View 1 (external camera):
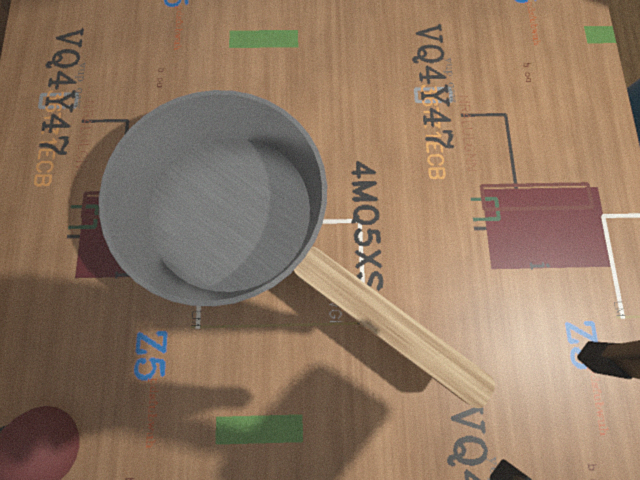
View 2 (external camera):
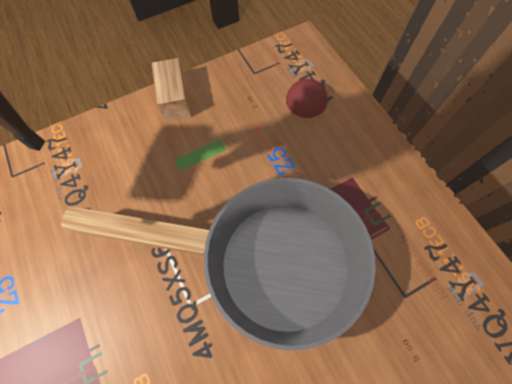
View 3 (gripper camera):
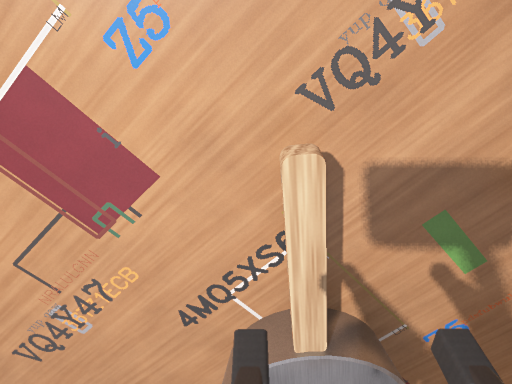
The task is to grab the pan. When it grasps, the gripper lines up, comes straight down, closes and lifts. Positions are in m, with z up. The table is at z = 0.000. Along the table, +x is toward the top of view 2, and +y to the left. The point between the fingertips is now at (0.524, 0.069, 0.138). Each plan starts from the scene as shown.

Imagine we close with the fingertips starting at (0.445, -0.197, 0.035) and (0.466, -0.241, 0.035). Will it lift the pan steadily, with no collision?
No

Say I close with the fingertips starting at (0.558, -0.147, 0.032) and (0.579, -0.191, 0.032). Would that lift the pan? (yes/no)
no

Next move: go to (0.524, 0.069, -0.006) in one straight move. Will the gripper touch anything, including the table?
Yes.
